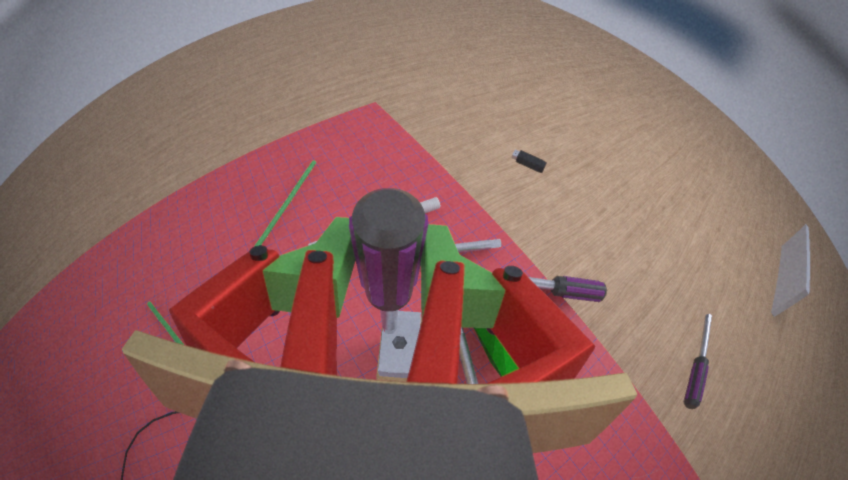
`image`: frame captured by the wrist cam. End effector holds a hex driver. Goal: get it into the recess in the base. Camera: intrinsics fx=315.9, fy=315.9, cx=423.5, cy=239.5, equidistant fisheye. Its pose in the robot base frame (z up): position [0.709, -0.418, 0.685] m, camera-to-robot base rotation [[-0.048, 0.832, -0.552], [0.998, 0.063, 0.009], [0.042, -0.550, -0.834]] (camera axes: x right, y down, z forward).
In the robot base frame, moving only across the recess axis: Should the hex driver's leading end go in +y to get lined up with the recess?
Yes
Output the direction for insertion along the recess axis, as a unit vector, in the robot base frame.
[0.08, 0.00, -1.00]
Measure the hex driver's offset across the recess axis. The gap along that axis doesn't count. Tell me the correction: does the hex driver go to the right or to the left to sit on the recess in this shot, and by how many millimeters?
To the right, 5 millimeters
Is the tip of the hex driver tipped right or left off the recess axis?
Left
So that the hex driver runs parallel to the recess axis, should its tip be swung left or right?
Right
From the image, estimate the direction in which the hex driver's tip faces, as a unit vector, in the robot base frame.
[-0.04, -0.06, -1.00]
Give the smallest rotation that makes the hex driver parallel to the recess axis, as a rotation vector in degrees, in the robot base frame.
[3, -7, 0]
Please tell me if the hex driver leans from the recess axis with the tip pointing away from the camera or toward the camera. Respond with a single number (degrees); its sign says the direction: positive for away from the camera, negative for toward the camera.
+8
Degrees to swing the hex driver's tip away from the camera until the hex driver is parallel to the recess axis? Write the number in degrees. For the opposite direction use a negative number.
-8
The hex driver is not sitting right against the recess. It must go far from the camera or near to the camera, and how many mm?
Near to the camera, by 6 mm.
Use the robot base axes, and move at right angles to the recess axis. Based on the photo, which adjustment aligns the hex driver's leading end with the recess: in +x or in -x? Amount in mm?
+x, 5 mm
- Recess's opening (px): [399, 342]
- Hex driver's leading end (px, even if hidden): [389, 327]
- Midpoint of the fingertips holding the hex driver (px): [390, 239]
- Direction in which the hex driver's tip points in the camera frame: [-0.10, 0.51, 0.86]
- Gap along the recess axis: 9 mm
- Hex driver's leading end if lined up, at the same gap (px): [399, 336]
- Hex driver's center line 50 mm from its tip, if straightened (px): [383, 281]
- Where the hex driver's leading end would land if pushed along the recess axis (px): [390, 333]
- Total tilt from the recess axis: 8 degrees
